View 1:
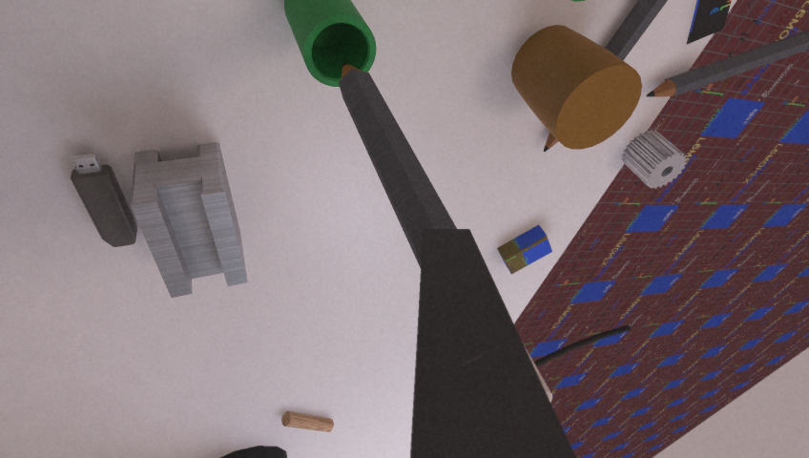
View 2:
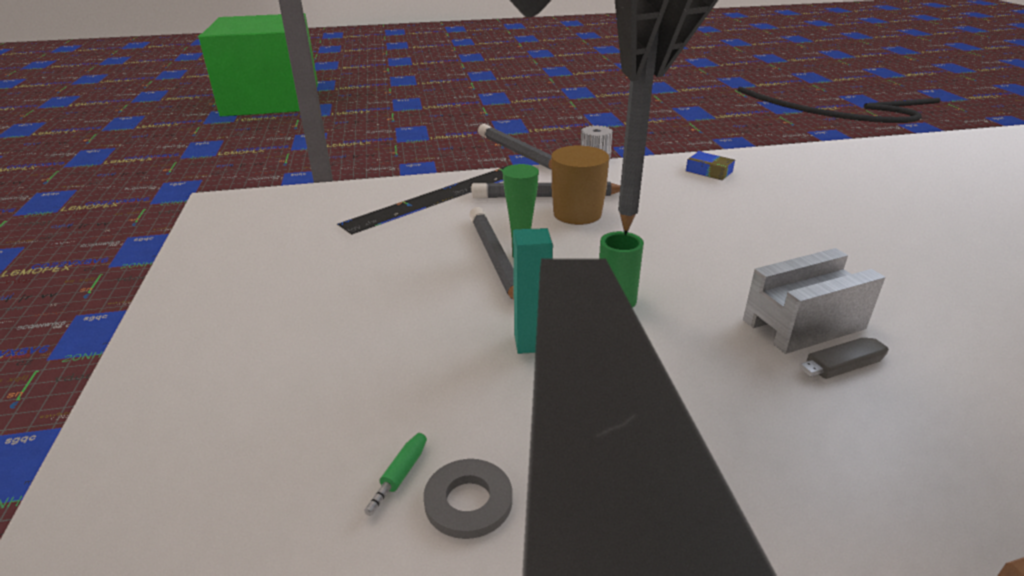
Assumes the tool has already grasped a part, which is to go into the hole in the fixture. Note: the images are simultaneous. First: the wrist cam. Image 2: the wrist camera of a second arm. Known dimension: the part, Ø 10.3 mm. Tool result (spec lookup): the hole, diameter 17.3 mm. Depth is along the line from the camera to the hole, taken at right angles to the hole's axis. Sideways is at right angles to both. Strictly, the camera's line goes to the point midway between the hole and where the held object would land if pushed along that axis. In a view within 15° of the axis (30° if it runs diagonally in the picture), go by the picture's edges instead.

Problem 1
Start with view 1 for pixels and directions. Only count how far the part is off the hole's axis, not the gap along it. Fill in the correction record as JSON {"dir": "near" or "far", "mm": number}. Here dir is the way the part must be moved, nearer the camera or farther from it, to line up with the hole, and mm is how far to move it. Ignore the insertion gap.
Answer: {"dir": "near", "mm": 2.1}
